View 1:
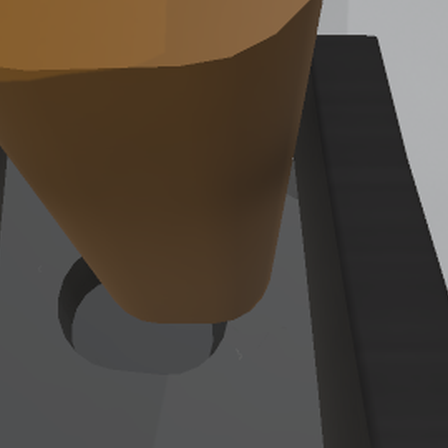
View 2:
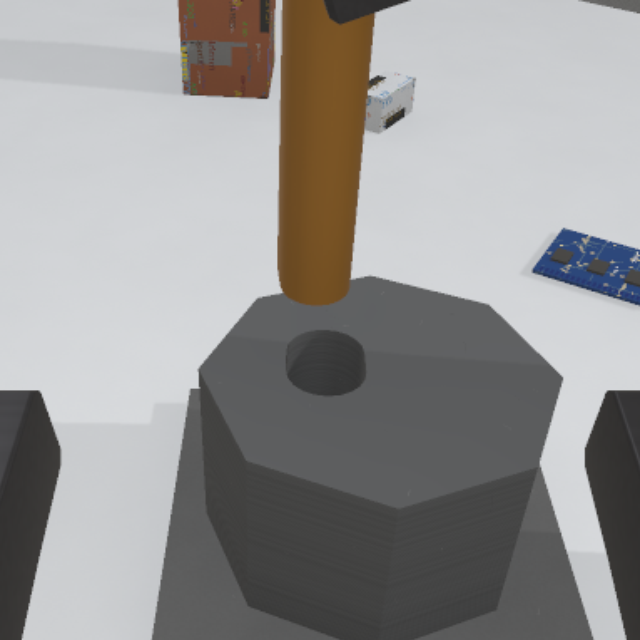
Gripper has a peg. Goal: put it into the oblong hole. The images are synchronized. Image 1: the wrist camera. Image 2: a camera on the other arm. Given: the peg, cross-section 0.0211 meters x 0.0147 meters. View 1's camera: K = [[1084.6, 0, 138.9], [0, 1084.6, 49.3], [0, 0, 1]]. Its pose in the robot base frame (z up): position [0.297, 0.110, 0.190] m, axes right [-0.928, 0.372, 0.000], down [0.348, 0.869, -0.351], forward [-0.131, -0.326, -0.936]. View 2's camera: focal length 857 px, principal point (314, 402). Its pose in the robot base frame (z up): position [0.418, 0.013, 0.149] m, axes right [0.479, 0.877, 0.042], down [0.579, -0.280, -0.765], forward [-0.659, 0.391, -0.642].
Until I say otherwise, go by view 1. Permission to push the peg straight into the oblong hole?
No. Swing the peg's tail end 5 degrees to the right, pivoting on its tip. Twist it 6 degrees clockwise, as seen from its tail end. Shift the peg 5.5 mm to the left and 3.0 mm toward the bottom of the picture. Then slide it straight in.
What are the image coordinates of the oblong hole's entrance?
(143, 307)
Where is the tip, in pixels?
(187, 263)
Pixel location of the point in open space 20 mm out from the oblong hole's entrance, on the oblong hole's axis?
(143, 286)
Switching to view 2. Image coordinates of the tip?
(313, 274)
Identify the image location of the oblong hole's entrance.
(325, 361)
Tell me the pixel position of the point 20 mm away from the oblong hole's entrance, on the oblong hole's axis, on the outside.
(330, 284)
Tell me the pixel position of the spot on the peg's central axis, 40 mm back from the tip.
(323, 91)
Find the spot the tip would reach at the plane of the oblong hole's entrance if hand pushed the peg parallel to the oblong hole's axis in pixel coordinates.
(309, 347)
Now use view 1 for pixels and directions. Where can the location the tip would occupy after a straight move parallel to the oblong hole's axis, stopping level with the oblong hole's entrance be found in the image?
(181, 285)
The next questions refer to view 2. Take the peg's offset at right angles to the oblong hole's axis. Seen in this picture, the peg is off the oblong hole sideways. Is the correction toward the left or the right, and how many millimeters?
Toward the right, 3.8 mm
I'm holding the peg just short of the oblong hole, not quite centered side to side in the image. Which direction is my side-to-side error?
Leftward.
